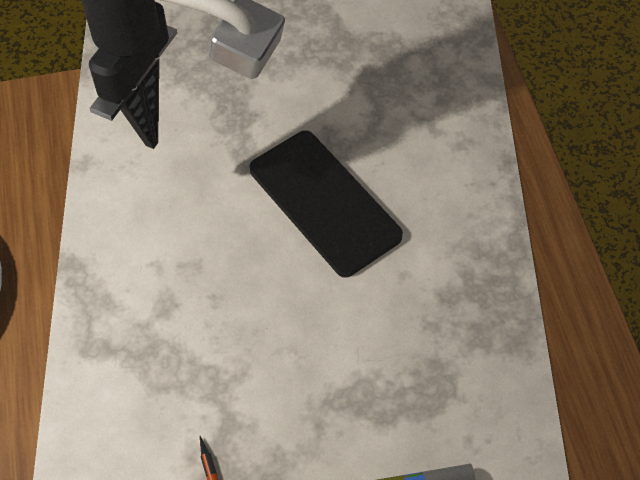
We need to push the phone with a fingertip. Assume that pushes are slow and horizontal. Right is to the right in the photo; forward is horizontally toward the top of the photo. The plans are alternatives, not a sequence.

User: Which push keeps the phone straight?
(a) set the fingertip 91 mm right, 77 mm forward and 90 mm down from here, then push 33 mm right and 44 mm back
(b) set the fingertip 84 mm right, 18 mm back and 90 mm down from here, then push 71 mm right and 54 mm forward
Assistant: (a)
